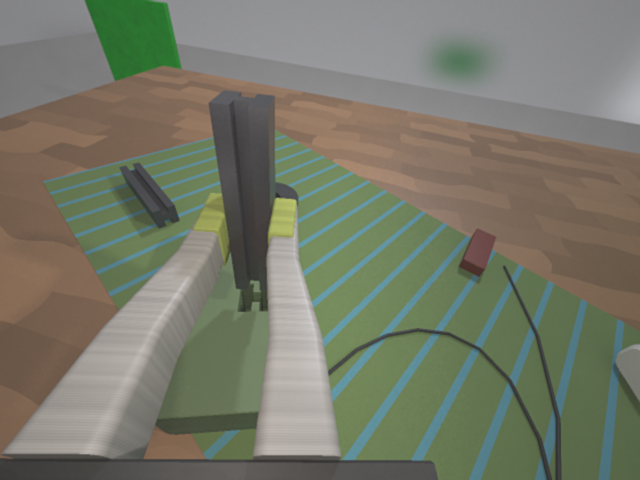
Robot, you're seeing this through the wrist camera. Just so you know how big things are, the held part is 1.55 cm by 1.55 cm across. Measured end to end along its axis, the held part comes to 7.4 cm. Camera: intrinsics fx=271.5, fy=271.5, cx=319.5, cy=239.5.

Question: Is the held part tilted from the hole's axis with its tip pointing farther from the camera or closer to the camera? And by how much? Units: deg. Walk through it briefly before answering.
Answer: If it were straight, the held part would be seen about 38° from end-on
It's seen about 43° from end-on
Its tail end leans 43 - 38 = 5° farther from the camera, so its tip points closer to the camera
Final answer: 5° closer
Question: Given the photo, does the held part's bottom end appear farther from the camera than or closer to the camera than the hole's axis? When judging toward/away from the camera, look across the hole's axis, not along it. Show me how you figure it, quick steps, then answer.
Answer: Tip at [256, 276], hole at [256, 296]
Gap along the axis ≈ 18.9 mm
Pushed straight in, it lands at [259, 299]
Its miss has a component of 3.3 px closer to the camera
Scale that way ≈ 1.66 px/mm
Offset = 3.3 / 1.66 = 2.0 mm
Final answer: closer
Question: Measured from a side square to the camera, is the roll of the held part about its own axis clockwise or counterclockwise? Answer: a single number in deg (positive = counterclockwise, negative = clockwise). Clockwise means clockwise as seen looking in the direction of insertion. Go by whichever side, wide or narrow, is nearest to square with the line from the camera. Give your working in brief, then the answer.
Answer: Across its tip, its midline runs from [239, 275] to [274, 277]
Square to the camera, that would run from [239, 278] to [274, 275]
So it's rolled about 12° clockwise
Final answer: -12
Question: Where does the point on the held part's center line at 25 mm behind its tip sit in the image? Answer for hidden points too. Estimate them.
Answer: [253, 234]
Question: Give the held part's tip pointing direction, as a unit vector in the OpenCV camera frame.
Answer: [-0.10, 0.77, 0.63]
